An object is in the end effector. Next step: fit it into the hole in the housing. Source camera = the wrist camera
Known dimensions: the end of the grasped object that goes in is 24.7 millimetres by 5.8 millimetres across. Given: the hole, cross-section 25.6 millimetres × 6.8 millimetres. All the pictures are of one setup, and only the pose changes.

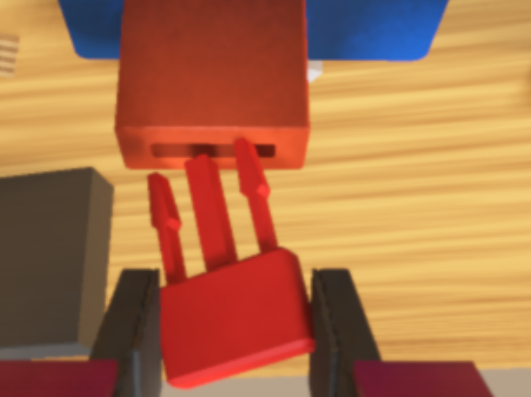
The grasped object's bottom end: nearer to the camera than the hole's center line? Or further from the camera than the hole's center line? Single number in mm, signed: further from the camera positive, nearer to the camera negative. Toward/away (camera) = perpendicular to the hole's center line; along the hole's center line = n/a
0
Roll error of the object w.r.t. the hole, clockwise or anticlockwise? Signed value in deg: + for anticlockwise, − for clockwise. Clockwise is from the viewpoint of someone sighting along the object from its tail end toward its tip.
23.8
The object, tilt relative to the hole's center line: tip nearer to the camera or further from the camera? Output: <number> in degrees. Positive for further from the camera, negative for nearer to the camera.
0.9
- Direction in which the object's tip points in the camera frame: [-0.21, -0.88, 0.42]

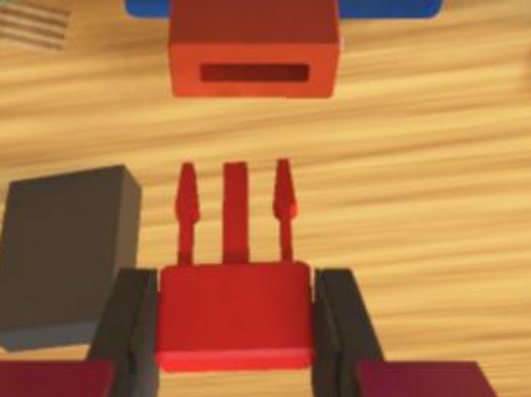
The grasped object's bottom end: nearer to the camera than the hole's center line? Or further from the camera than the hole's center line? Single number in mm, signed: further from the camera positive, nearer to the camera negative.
-1
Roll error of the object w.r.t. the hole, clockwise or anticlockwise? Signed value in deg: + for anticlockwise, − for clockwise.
4.7
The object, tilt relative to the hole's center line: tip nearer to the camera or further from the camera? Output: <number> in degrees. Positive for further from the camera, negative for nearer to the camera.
1.0
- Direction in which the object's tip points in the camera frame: [0.00, -0.82, 0.57]

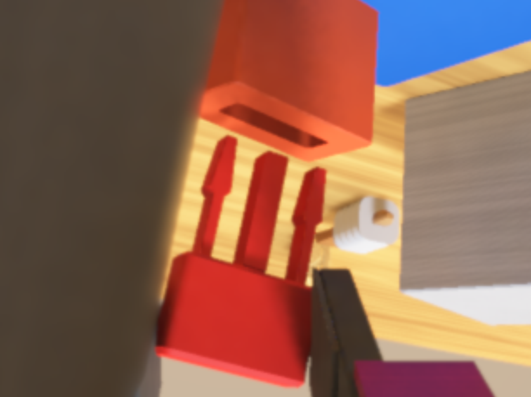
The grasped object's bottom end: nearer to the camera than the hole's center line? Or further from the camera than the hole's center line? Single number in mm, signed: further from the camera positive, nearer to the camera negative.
0
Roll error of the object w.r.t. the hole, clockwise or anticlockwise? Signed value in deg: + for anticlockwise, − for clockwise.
17.8
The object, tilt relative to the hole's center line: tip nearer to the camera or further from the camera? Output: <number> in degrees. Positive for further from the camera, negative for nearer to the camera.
0.6
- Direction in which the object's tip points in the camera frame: [0.20, -0.92, 0.33]

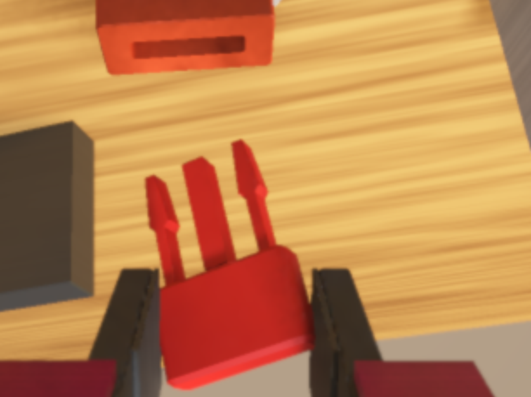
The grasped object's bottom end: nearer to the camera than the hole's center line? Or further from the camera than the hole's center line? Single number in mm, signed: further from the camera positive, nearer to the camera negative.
-2
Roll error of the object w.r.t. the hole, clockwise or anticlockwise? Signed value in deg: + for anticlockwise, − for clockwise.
22.9
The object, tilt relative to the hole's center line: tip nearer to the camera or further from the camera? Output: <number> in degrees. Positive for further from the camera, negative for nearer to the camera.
1.5
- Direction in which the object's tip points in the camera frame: [-0.23, -0.86, 0.45]

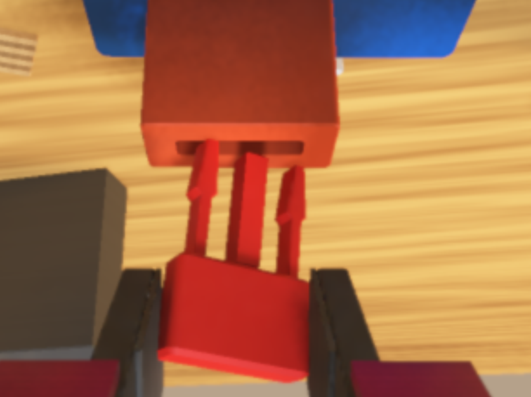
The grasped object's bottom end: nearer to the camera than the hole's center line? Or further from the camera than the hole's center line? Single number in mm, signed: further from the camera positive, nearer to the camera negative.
3
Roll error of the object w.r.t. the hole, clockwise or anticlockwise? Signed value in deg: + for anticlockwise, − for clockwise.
-26.6
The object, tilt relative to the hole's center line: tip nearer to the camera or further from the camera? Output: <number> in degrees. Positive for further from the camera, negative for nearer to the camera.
-0.1
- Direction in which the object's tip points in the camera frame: [0.08, -0.90, 0.43]

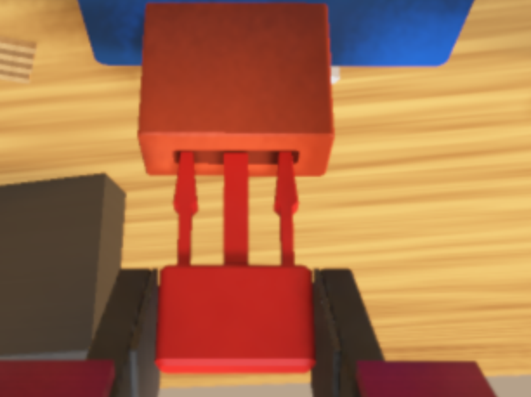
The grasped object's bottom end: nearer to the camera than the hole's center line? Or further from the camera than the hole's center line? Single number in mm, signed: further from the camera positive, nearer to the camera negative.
0
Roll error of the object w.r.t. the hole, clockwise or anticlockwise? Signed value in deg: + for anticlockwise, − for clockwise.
0.0
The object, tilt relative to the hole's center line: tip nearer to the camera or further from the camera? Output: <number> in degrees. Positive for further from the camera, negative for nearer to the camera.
0.0
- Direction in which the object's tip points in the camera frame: [0.00, -0.90, 0.44]

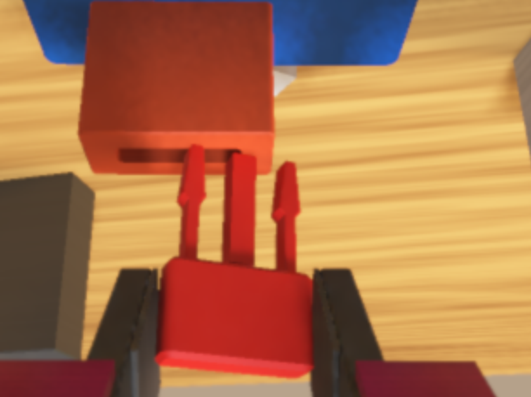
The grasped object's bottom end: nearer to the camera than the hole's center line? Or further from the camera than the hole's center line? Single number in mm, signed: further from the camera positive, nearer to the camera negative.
0
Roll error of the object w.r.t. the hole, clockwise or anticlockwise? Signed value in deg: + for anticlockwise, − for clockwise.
-18.3
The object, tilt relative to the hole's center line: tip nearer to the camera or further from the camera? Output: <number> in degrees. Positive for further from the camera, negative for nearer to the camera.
1.3
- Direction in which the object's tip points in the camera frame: [0.02, -0.89, 0.46]

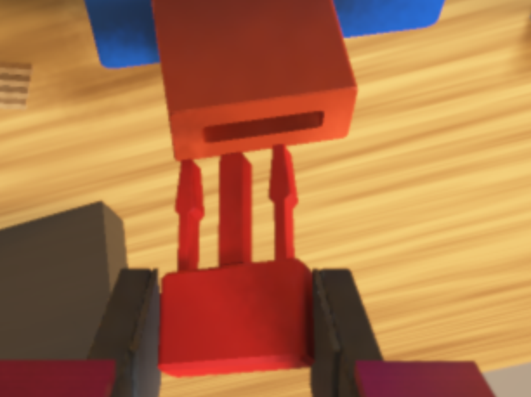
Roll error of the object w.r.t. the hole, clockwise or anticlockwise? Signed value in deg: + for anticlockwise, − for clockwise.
20.7
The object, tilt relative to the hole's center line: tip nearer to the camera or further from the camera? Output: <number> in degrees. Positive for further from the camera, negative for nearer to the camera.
-3.1
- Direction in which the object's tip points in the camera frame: [0.00, -0.90, 0.44]
